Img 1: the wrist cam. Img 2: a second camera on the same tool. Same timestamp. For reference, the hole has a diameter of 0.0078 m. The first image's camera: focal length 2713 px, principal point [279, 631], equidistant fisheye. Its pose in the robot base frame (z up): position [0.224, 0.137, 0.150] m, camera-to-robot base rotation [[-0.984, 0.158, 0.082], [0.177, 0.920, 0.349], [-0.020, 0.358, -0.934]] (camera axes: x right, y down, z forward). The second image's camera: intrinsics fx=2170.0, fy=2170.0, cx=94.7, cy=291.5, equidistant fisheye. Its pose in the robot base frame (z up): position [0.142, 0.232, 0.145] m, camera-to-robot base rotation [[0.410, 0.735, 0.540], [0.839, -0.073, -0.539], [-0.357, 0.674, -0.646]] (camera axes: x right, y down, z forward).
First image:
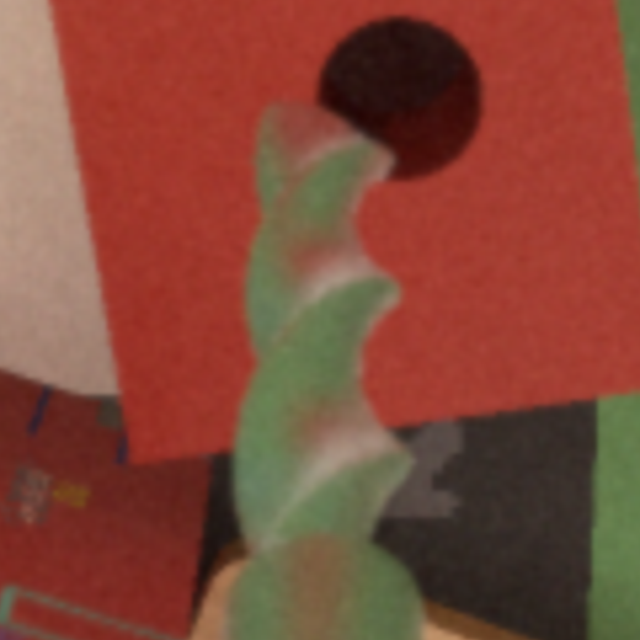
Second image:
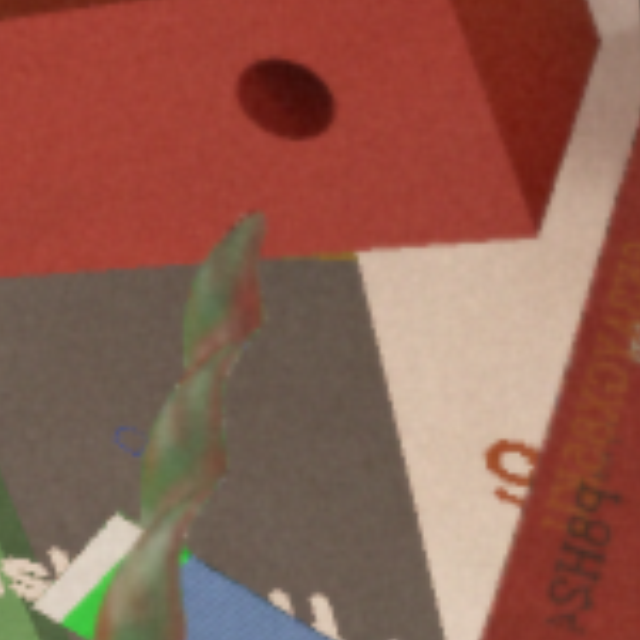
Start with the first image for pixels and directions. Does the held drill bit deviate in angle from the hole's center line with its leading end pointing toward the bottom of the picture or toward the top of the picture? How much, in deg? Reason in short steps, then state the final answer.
Leading end at [323, 142]
30 mm back along its center line: [323, 449]
If it were straight, that would be at [318, 318]
The difference has a component of 133.8 px toward the bottom of the picture
At about 30.39 px/mm, that's 133.8 / 30.39 = 4.4 mm
Its tail end leans asin(4.4 / 30) = 8° that way, so its leading end points toward the top of the picture
Answer: Up, 8°
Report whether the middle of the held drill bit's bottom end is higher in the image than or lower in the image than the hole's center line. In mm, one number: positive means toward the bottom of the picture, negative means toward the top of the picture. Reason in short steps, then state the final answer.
Leading end at [323, 142], hole at [399, 99]
Gap along the axis ≈ 11.6 mm
Pushed straight in, it lands at [324, 96]
Its miss has a component of 2.7 px toward the top of the picture
Scale that way ≈ 21.24 px/mm
Offset = 2.7 / 21.24 = 0.1 mm
Answer: -0.1
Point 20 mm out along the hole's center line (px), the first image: [411, 185]
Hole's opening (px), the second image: [285, 99]
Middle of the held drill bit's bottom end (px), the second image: [246, 236]
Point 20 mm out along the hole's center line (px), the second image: [199, 279]
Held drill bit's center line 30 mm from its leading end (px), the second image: [162, 550]
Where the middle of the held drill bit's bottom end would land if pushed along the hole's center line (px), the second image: [293, 136]
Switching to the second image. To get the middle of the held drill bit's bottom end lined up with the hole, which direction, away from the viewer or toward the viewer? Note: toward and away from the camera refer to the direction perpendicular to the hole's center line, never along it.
Toward
